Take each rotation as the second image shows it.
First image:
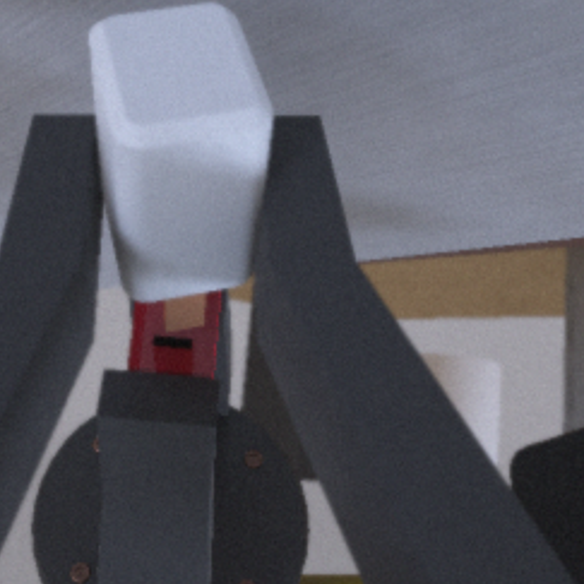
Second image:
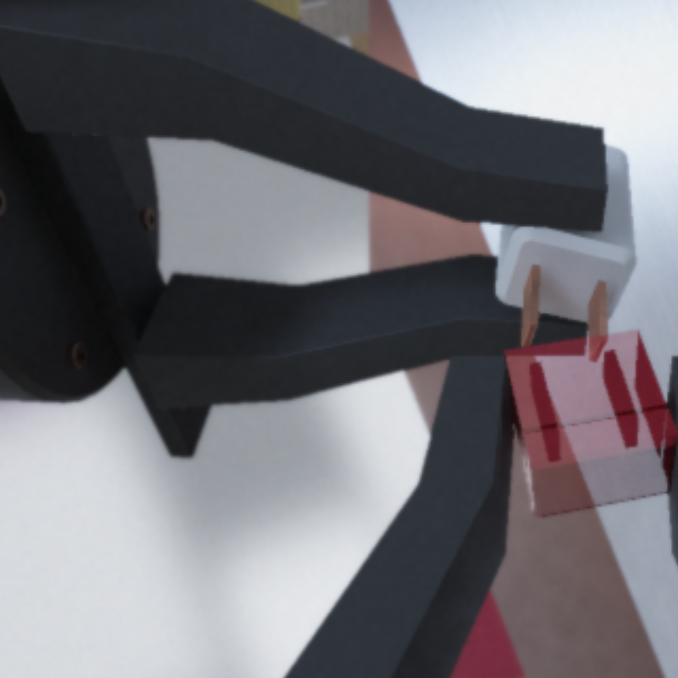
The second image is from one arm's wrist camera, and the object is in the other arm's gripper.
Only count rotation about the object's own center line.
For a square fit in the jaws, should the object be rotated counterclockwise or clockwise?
counterclockwise
